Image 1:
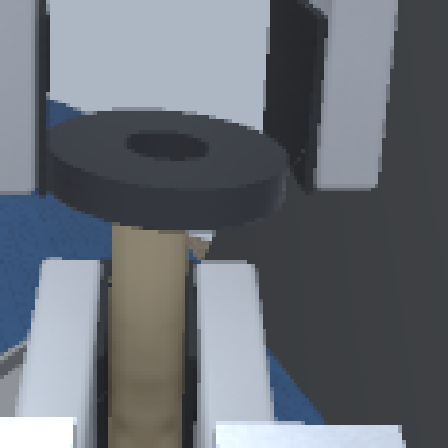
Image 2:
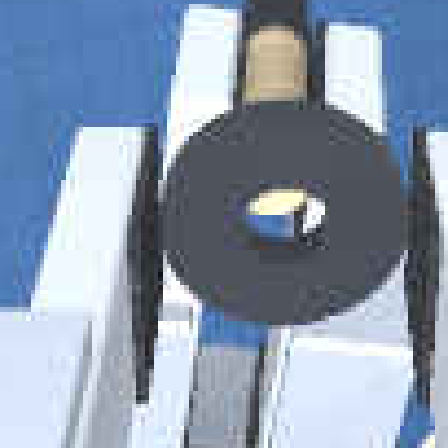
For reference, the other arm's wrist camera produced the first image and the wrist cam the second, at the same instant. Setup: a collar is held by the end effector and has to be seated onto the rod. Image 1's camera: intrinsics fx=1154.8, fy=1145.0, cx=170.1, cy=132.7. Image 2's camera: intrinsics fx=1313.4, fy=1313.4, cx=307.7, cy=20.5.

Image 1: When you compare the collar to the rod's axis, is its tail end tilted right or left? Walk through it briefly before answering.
Leading end at (163, 185)
10 mm back along its center line: (171, 106)
If it were straight, that would be at (165, 104)
The difference has a component of 5.1 px right
At about 8.54 px/mm, that's 5.1 / 8.54 = 0.6 mm
Its tail end leans asin(0.6 / 10) = 3° that way, so its leading end points left
So: right
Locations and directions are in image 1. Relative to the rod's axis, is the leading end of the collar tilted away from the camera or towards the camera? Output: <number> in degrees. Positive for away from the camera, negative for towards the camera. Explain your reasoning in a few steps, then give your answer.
If it were straight, the collar would be seen about 74° from end-on
It's seen about 69° from end-on
Its tail end leans 74 - 69 = 5° towards the camera, so its leading end points away from the camera
So: +5
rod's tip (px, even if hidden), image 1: (150, 209)
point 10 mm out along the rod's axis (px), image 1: (152, 128)
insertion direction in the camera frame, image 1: [-0.03, 0.97, 0.23]
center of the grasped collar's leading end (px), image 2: (283, 202)
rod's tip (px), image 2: (271, 182)
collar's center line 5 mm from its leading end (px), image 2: (285, 227)
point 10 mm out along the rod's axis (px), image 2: (270, 225)
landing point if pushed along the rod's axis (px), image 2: (283, 188)
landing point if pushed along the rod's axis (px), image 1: (163, 210)
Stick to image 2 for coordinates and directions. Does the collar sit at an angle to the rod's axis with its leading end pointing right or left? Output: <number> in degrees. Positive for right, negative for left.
-3
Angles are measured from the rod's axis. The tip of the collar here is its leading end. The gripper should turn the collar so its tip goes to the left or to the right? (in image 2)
So the tip goes to the right.
